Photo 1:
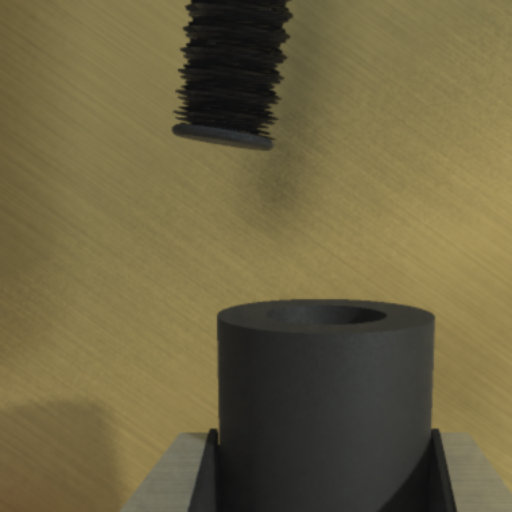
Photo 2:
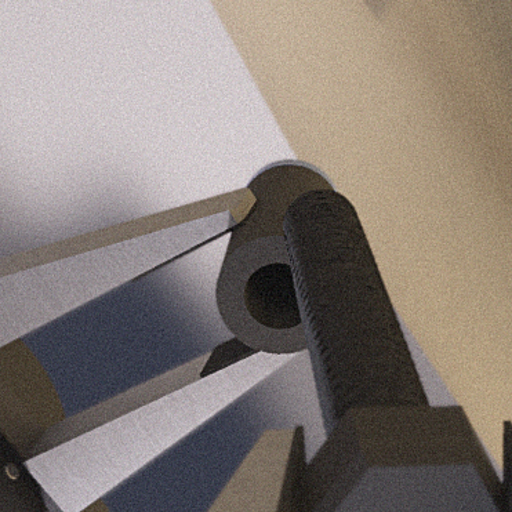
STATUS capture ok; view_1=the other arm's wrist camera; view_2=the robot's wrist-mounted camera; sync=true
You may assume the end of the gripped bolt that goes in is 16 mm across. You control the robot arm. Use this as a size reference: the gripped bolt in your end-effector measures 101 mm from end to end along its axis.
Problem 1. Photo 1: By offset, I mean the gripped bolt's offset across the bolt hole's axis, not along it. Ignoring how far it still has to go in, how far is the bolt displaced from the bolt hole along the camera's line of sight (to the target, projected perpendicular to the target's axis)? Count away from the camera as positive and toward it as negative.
+22 mm
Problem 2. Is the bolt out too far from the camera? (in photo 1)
Yes
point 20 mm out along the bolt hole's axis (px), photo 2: (274, 330)
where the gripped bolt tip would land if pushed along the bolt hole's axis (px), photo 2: (322, 193)
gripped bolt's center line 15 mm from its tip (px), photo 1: (235, 39)
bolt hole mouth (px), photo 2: (279, 296)
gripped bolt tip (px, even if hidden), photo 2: (320, 223)
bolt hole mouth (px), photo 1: (326, 314)
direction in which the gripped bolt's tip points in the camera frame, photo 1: [-0.15, 0.97, 0.18]
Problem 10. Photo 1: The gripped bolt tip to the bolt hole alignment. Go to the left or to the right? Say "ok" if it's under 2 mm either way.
right
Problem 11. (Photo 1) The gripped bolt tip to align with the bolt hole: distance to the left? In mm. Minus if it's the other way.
-15
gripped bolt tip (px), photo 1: (222, 142)
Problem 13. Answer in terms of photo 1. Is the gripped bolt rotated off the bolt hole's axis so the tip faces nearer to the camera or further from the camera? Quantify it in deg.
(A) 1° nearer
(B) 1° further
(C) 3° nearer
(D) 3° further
C
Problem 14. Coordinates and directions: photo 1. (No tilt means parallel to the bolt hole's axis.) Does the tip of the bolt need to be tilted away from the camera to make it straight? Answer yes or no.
yes
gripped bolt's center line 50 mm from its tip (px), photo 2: (355, 341)
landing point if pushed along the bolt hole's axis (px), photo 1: (224, 291)
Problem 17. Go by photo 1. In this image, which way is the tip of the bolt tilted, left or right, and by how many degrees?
Left, 8 degrees
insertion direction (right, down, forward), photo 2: [-0.07, -0.46, 0.88]
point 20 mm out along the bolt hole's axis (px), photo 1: (327, 162)
